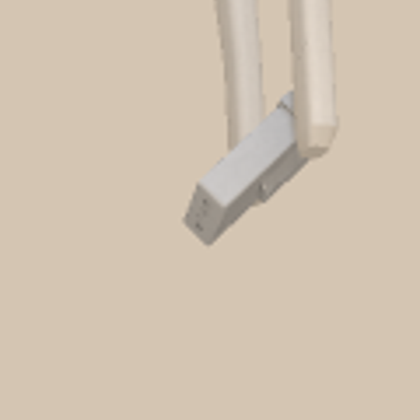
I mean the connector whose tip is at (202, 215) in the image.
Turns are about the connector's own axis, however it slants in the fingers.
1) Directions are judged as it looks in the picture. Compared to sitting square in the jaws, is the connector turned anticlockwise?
Yes
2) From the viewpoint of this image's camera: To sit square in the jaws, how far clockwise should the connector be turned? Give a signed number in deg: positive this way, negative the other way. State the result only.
13
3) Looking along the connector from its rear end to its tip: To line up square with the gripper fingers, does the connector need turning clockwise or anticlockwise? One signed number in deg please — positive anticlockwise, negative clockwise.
13
